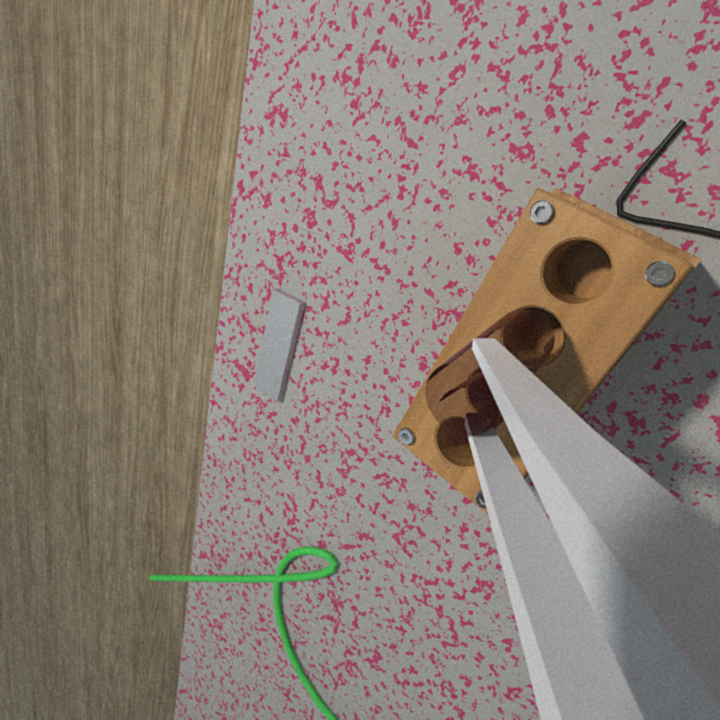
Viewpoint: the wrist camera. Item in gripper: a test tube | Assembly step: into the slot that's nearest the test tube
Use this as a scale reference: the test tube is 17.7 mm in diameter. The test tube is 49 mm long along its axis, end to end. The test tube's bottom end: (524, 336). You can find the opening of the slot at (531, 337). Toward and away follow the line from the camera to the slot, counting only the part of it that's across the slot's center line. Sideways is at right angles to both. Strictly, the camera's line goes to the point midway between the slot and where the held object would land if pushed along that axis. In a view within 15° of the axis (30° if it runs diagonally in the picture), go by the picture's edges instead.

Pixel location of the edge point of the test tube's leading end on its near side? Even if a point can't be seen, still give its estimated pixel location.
(547, 323)
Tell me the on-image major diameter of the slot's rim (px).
61
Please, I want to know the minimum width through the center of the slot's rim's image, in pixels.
58
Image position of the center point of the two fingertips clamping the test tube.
(477, 380)
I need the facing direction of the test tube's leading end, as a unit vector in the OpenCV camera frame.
[0.55, -0.32, 0.77]
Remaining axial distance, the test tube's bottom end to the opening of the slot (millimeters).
10.5 mm
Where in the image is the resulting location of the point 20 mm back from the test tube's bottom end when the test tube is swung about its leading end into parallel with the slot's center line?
(505, 348)
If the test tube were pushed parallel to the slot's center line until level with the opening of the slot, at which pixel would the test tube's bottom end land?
(533, 331)
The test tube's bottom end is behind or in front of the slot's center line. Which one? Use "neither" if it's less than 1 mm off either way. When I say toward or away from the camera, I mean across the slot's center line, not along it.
in front
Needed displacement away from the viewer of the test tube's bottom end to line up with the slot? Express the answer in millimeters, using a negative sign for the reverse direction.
+1.4
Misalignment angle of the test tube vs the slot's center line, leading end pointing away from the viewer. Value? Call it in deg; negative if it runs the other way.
-5
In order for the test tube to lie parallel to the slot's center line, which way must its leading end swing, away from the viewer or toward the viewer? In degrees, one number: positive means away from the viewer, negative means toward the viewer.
+5
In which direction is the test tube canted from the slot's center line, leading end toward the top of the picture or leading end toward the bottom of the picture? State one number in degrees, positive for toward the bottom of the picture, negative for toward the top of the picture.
-5
